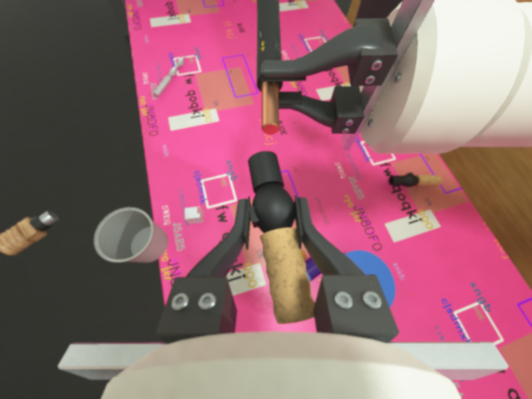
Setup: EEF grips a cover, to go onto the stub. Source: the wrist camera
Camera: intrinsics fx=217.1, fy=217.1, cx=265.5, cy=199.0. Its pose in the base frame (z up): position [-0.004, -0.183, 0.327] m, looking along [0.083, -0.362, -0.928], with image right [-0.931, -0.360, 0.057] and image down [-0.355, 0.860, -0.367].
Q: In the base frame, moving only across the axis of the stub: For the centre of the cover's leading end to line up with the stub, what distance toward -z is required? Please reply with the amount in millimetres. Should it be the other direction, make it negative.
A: -6
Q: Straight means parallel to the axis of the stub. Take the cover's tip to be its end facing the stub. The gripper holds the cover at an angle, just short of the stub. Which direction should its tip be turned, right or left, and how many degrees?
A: Right, 10.2 degrees
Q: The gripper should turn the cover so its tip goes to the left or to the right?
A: So the tip goes to the right.
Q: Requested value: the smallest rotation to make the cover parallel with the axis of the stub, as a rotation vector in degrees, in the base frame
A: [-1, -1, -10]
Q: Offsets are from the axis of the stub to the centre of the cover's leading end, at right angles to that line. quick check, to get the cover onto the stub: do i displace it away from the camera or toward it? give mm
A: toward the camera, 6 mm
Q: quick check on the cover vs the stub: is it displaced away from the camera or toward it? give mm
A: away from the camera, 6 mm
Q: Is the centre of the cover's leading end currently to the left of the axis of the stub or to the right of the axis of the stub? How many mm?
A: left, 5 mm
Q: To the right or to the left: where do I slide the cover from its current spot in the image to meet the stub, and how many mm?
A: To the right, 5 mm
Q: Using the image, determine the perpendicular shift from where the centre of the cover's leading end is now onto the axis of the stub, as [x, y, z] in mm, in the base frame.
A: [-4.1, -1.5, 6.4]
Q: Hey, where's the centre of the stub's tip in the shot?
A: (270,129)
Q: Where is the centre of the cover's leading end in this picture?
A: (262,159)
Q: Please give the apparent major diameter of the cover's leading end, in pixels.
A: 30 px
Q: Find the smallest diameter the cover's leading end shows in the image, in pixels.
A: 16 px
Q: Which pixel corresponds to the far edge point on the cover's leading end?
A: (262,166)
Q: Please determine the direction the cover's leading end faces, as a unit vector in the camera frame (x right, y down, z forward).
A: [-0.19, -0.91, 0.36]
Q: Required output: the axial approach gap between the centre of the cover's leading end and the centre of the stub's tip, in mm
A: 16 mm
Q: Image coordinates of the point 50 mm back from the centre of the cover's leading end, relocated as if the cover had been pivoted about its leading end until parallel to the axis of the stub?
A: (262,248)
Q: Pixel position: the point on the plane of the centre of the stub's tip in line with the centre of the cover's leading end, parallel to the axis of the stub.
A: (262,136)
